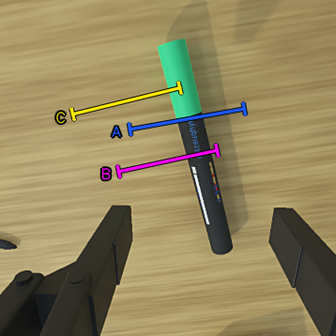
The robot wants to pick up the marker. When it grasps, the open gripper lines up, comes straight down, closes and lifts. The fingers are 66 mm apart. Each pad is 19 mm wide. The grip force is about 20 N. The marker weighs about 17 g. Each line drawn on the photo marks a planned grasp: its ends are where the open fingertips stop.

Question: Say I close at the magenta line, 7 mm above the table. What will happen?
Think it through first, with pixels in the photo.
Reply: Open fingertips: [118, 171] and [217, 150]
Way in: clear.
The fingers overlap it by 9 mm from their tips.
Width at the pads: 15 mm
Once gripped, the pads press on it head-on.
Weight: about 17 g
Center of mass: [200, 159], 3 mm horizontally from the middle of where it's gripped
The pads can hold that.
Answer: It's held firmly, and lifts cleanly.
